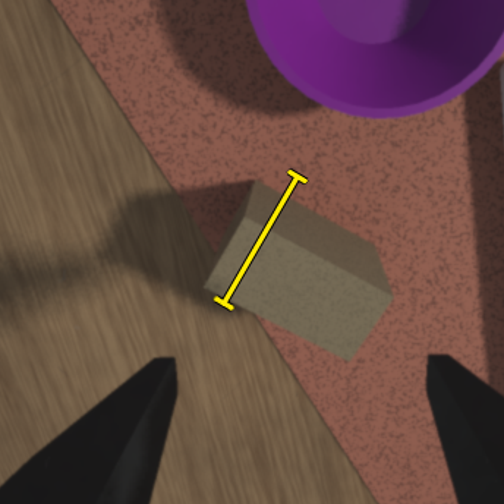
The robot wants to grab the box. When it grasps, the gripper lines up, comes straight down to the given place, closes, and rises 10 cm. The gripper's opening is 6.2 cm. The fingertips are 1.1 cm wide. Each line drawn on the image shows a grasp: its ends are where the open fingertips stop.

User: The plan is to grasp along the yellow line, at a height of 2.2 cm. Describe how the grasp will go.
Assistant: It's held firmly, and lifts cleanly.
